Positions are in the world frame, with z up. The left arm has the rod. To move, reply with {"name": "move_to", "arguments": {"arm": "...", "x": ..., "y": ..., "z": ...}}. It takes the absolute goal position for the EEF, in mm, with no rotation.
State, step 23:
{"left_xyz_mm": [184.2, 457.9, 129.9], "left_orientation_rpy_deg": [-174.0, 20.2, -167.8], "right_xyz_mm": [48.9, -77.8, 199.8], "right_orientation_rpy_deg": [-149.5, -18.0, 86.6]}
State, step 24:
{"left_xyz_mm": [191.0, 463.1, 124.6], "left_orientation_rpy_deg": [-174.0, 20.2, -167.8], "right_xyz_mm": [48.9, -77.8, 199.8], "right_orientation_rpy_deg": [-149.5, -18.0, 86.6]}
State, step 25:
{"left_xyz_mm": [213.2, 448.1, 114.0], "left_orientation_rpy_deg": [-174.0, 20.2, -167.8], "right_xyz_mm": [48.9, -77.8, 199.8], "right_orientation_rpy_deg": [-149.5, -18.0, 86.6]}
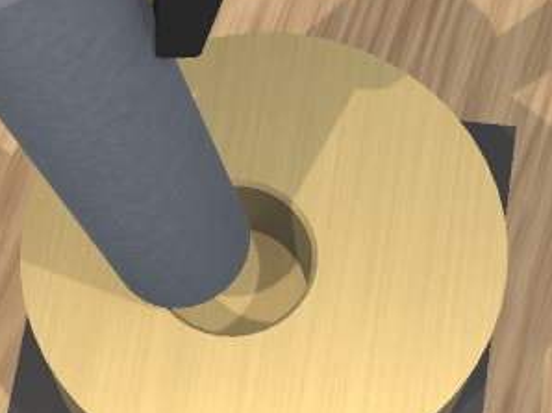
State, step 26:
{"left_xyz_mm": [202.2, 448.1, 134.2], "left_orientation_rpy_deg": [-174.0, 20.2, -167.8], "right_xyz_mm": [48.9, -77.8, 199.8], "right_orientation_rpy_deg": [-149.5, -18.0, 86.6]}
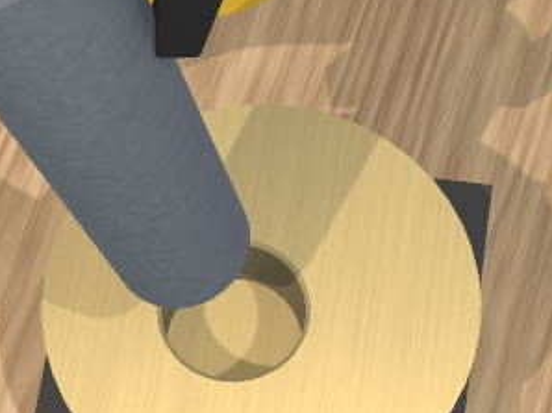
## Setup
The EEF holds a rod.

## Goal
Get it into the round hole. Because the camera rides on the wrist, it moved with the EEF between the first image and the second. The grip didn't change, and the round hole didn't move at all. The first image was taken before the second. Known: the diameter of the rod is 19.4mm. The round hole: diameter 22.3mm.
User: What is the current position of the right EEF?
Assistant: [48.9, -77.8, 199.8]
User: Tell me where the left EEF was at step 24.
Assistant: [191.0, 463.1, 124.6]
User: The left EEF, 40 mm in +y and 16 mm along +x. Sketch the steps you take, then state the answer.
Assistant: Now at [202.2, 448.1, 134.2]
Move by [16.0, 40.0, 0.0]
x: 202.2 + 16.0 = 218.2
y: 448.1 + 40.0 = 488.1
z: 134.2 + 0.0 = 134.2
Final answer: {"name": "move_to", "arguments": {"arm": "left", "x": 218.2, "y": 488.1, "z": 134.2}}
